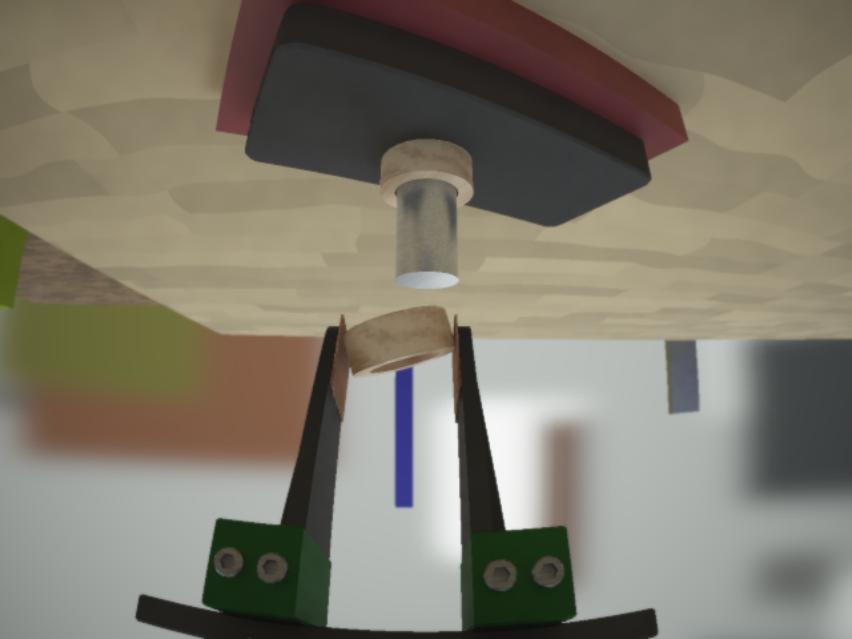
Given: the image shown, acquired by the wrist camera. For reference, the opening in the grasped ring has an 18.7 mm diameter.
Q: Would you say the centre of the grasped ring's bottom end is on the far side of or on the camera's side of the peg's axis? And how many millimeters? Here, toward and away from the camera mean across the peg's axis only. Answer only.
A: 5.0 mm to the camera's side
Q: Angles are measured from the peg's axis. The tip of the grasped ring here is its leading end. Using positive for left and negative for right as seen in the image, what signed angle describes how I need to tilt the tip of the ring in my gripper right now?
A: -15.6°
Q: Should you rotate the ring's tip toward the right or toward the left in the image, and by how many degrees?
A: Toward the right, 15.6°
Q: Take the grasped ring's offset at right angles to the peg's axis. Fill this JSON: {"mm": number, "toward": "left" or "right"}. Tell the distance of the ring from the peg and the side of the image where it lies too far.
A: {"mm": 8.6, "toward": "left"}
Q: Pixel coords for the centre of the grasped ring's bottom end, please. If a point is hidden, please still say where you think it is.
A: (394,323)
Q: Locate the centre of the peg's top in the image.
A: (426,280)
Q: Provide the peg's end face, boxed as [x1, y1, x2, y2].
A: [394, 271, 458, 288]
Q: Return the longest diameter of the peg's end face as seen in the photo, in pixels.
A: 64
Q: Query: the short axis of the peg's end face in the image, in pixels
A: 17
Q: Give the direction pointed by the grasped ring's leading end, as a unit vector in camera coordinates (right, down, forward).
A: [-0.27, -0.94, 0.19]
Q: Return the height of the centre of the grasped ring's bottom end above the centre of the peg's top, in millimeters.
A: 13.0
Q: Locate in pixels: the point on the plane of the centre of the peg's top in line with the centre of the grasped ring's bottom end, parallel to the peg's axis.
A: (395,275)
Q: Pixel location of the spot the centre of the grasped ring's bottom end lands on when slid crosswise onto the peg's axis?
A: (426,327)
